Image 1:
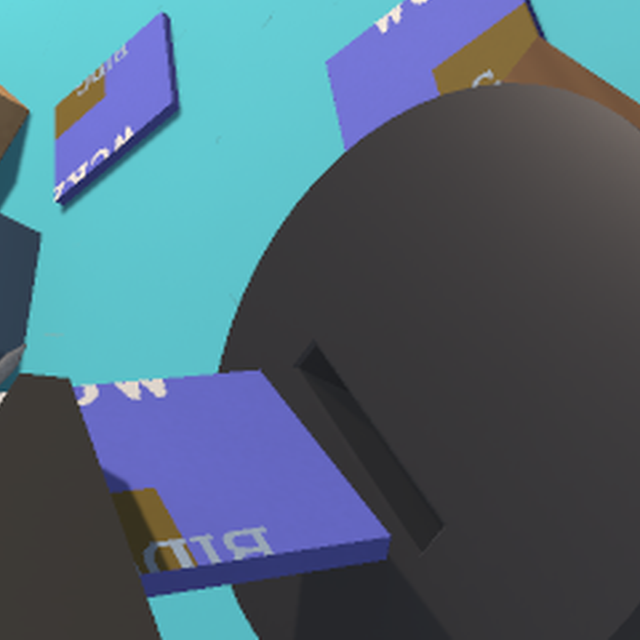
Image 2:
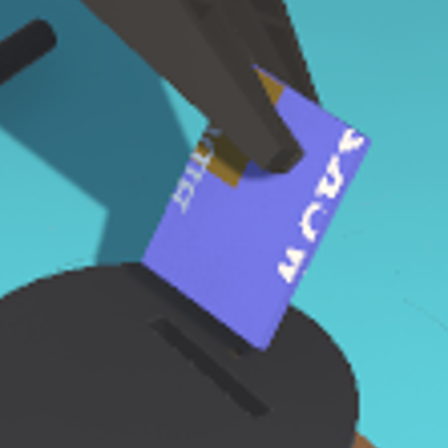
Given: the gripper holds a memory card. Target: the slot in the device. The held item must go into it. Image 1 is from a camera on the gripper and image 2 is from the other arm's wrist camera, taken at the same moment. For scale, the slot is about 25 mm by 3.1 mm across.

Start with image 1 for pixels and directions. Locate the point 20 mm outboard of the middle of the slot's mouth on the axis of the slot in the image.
[202, 365]
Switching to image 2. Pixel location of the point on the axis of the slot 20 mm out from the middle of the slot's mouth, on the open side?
[220, 246]
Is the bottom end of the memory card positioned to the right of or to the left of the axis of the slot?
Left
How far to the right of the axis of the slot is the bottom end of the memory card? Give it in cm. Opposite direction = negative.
-0.17
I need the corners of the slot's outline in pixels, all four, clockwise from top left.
[147, 321], [164, 315], [272, 409], [254, 416]
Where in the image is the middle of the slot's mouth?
[208, 364]
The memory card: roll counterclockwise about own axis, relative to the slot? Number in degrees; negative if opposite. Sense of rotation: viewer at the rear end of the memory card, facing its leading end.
6
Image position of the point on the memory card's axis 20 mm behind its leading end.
[265, 177]
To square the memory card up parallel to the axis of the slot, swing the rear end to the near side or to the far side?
Near side
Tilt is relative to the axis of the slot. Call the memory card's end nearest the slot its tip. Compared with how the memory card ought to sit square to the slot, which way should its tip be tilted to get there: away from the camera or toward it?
Away from the camera
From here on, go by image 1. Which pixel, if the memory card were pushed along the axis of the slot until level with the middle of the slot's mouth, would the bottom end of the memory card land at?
[373, 479]
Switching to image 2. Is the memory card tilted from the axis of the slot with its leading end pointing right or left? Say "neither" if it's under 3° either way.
Left
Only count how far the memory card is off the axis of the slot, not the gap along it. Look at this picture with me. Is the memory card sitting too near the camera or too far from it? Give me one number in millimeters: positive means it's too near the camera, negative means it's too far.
-3.9 mm
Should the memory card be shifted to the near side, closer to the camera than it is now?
Yes
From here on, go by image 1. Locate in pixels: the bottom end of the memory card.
[318, 455]
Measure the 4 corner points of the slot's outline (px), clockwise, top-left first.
[313, 343], [441, 524], [419, 552], [295, 366]
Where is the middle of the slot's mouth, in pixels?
[361, 438]
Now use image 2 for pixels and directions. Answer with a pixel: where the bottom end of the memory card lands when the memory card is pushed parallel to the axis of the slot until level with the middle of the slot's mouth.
[198, 346]
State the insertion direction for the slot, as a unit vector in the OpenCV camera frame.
[-0.09, 0.75, 0.66]
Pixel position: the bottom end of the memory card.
[202, 305]
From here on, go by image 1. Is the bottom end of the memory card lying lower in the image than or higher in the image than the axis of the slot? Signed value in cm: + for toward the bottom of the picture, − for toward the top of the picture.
0.29
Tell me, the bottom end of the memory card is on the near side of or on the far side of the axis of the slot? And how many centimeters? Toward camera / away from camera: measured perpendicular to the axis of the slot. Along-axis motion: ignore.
0.32 cm to the near side
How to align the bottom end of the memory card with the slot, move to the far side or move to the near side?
Far side
